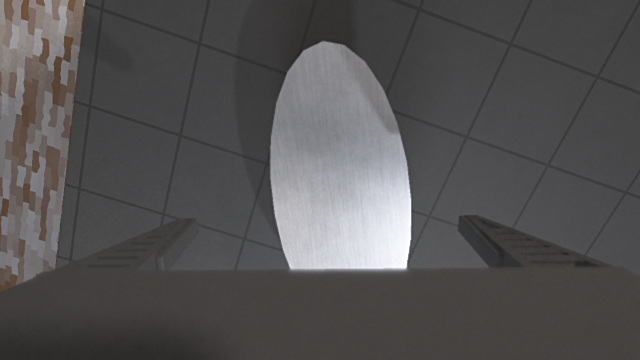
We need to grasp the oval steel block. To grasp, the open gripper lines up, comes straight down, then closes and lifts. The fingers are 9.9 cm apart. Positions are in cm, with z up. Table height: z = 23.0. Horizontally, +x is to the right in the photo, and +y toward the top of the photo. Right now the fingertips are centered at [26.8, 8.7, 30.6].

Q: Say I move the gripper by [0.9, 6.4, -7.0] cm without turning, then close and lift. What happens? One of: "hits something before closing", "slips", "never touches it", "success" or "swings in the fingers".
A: slips
